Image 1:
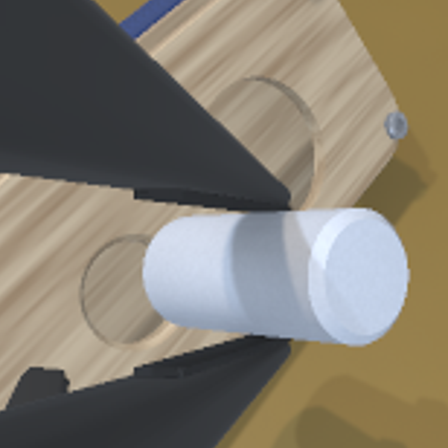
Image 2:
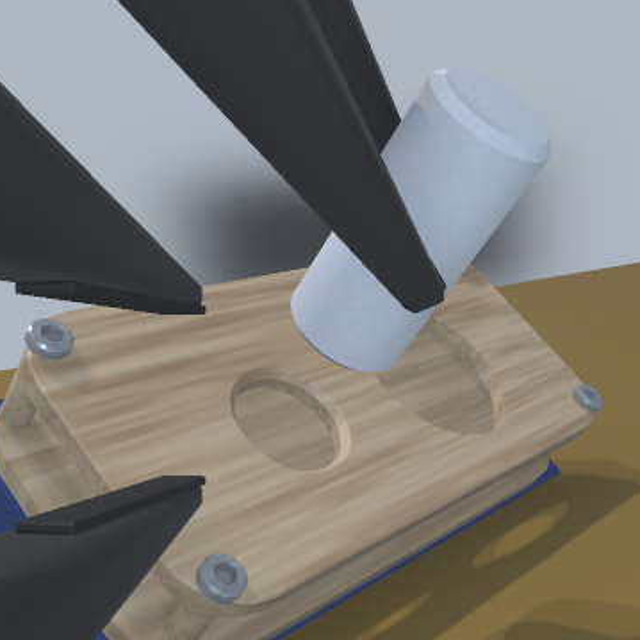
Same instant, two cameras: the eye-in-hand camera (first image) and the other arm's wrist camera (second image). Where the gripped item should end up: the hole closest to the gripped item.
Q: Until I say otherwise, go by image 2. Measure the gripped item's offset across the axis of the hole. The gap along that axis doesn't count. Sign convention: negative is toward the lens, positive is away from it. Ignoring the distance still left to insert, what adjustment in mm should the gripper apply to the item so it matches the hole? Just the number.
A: -3.9
